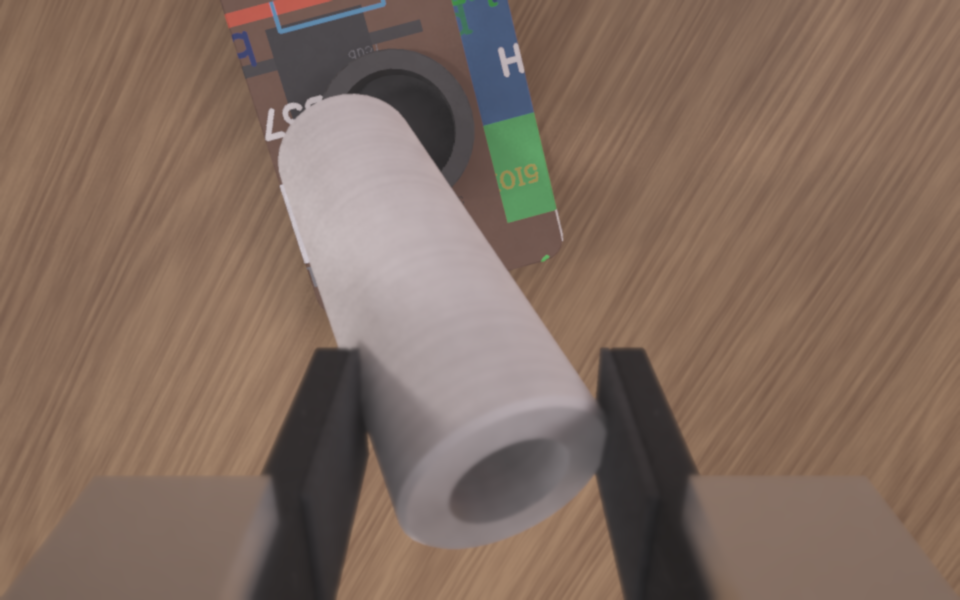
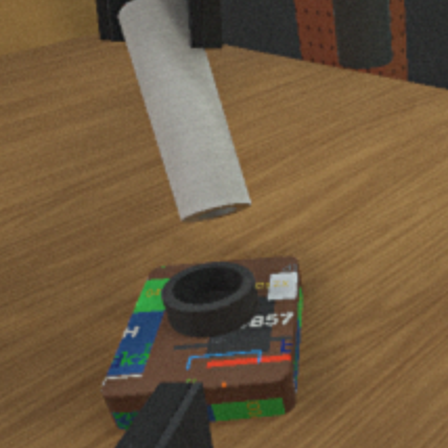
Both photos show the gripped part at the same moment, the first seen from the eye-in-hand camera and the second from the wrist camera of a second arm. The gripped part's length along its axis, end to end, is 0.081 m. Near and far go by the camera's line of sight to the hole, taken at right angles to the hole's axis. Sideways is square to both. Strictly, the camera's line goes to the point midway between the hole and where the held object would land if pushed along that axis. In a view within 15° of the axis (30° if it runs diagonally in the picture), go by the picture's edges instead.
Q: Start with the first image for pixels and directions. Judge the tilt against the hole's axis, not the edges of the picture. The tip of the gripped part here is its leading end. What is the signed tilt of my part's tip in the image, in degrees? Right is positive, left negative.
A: -19°
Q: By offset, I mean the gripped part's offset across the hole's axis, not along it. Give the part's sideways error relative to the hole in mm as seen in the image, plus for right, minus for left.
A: -8.0 mm
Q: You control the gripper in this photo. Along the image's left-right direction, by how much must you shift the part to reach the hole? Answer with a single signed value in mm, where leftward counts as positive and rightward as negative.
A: -8.0 mm
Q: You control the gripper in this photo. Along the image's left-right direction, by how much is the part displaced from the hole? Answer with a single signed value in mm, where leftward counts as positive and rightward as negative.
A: +8.0 mm
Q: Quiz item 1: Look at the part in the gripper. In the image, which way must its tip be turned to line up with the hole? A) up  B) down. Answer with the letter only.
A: B
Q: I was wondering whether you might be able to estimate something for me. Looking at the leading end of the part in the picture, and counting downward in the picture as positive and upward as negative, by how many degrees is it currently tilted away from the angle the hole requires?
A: -28°
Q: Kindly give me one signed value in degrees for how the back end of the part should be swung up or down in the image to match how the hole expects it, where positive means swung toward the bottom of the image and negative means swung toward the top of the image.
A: -28°
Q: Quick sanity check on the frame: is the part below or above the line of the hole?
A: Below
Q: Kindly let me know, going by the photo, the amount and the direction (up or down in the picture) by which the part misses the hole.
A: Down, 6.8 mm
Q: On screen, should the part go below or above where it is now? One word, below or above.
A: above
